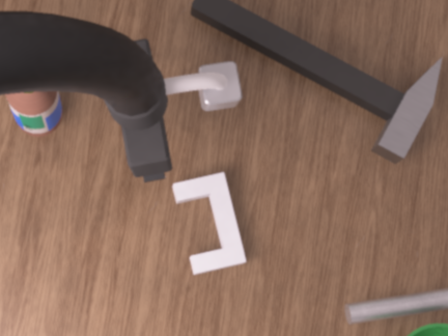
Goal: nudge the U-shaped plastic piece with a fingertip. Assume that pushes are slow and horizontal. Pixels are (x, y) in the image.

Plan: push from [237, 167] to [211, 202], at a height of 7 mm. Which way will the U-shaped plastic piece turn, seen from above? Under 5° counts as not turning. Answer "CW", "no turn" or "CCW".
CCW
